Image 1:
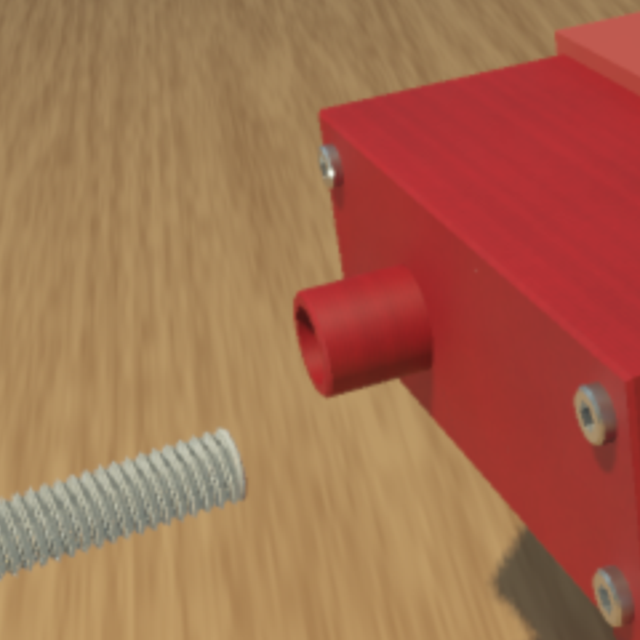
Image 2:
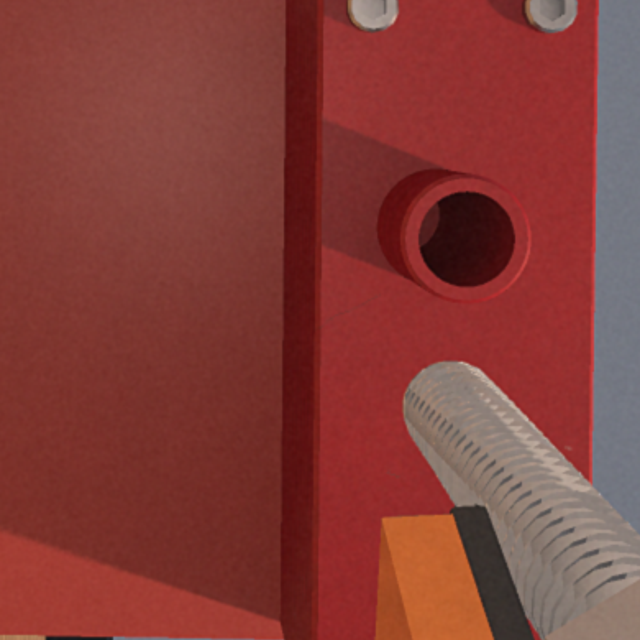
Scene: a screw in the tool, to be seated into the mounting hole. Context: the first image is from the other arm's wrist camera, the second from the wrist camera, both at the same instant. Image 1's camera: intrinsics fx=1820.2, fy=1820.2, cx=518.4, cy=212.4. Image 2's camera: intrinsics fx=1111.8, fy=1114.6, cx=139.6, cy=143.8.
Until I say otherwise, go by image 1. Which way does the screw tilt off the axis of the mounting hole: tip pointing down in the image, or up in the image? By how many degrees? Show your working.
Tip at x=234, y=463
20 mm back along its center line: x=40, y=526
If it were straight, that would be at x=38, y=520
The difference has a component of 5.7 px down in the image
At about 10.24 px/mm, that's 5.7 / 10.24 = 0.6 mm
Its tail end leans asin(0.6 / 20) = 2° that way, so its tip points up in the image
Answer: Up, 2°
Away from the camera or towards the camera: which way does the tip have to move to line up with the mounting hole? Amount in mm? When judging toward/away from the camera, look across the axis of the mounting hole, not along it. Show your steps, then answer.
Image 1: tip at x=234, y=463, mounting hole at x=309, y=345
Image 2: tip at x=448, y=405, mounting hole at x=466, y=239
Let g be the gap along the axis, d the offset away from image 1's camera, and s the offset downward in image 1
s ≈ 9.9 mm
In image 1 it looks 10.5 mm out along the axis: 0.98 g + 0.21 d - 0.01 s = 10.5
In image 2 it looks 3.5 mm out along the axis: 0.27 g - 0.71 d - 0.65 s = 3.5
Solving: g = 12.8 mm, d = -9.1 mm
Answer: Away, 9.1 mm
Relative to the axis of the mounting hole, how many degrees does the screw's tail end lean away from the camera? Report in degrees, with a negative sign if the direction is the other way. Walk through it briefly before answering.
If it were straight, the screw would be seen about 81° from end-on
It's seen about 77° from end-on
Its tail end leans 81 - 77 = 4° towards the camera, so its tip points away from the camera
Answer: -4
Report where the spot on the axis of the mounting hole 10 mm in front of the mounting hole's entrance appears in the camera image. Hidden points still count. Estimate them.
x=221, y=369
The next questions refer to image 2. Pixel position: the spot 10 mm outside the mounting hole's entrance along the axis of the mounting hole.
x=498, y=251
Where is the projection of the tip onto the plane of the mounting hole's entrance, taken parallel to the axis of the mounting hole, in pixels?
x=414, y=371
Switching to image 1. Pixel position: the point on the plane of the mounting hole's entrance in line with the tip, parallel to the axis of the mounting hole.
x=351, y=429
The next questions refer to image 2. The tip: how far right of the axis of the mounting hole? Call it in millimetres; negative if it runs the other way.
-4.8
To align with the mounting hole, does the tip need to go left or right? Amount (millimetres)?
Right, 4.8 mm
